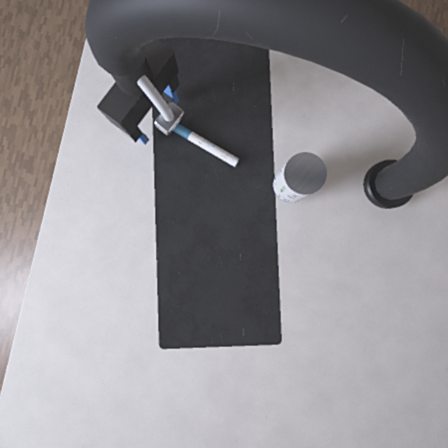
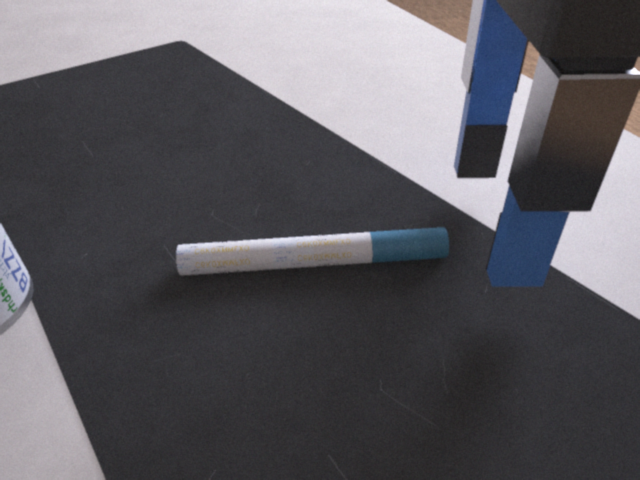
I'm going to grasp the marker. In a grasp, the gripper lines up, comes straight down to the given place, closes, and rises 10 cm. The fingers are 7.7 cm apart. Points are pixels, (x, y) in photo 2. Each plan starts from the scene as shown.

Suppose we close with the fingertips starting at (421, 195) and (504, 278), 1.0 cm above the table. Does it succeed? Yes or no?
No

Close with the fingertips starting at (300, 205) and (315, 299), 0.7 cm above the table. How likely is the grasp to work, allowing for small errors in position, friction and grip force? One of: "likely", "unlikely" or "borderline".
likely

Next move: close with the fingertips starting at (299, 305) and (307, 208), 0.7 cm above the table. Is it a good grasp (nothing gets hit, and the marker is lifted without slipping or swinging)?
Yes
